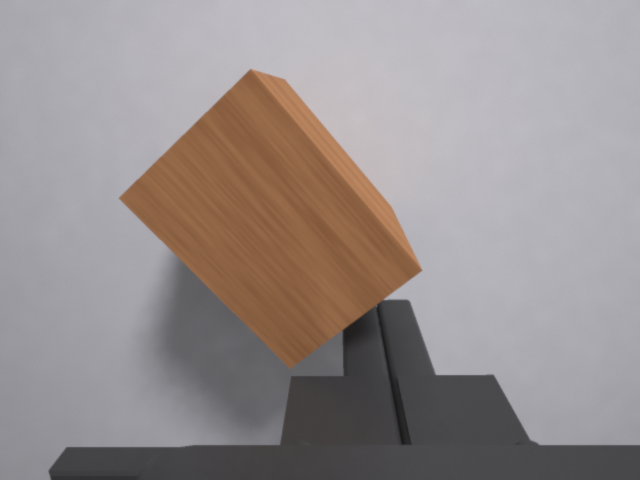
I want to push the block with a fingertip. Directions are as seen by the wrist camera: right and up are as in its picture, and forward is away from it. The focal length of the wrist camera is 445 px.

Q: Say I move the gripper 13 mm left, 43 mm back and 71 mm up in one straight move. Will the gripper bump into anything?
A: Yes.

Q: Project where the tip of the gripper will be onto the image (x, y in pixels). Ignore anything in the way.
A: (336, 20)

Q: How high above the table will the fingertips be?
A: 35 mm
